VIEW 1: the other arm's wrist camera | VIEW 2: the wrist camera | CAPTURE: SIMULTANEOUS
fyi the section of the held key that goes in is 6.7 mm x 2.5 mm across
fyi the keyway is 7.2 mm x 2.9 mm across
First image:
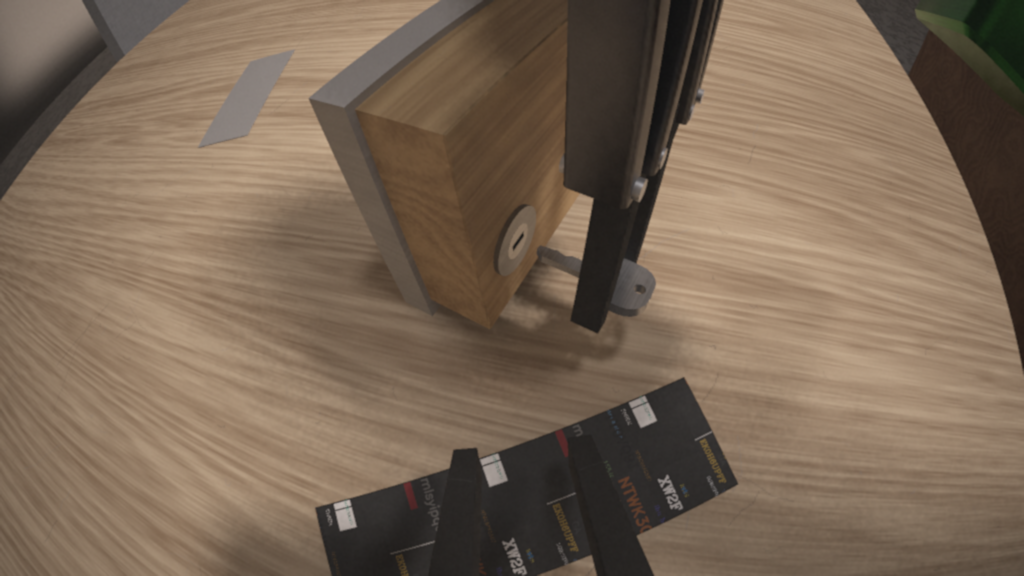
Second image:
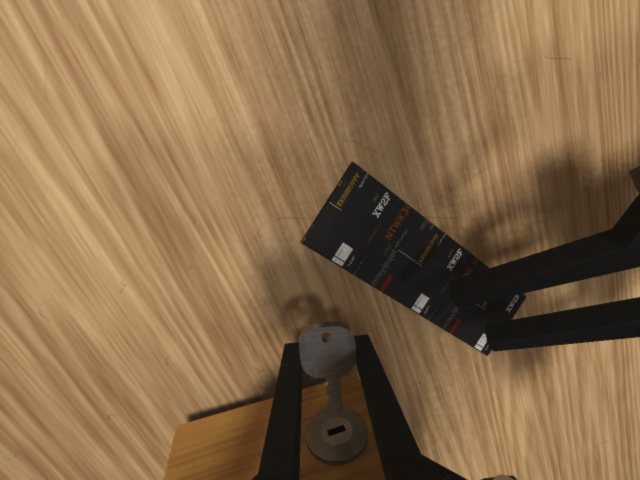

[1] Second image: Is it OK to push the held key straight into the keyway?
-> No. Roll the held key 13.6° counterclockwise, as seen from its rear end. Then slide it straight in.

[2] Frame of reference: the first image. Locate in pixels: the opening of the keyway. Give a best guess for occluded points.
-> (518, 241)

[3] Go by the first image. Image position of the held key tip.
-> (538, 249)

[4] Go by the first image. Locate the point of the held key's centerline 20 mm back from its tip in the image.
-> (594, 273)

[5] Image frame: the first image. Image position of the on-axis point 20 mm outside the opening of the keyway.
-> (573, 264)

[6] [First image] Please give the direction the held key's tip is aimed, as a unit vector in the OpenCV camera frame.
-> [-0.86, -0.40, 0.32]

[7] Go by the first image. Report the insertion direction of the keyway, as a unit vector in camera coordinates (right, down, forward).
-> [-0.86, -0.40, 0.32]

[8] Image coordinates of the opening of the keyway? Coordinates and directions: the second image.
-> (336, 430)

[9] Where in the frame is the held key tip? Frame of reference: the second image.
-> (334, 415)

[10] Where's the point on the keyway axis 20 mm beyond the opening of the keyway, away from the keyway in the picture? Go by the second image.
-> (331, 387)

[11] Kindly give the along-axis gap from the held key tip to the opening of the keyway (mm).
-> 7

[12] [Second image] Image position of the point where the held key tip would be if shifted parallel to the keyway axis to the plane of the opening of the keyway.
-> (336, 430)

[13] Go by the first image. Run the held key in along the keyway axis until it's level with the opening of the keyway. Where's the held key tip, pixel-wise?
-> (518, 241)
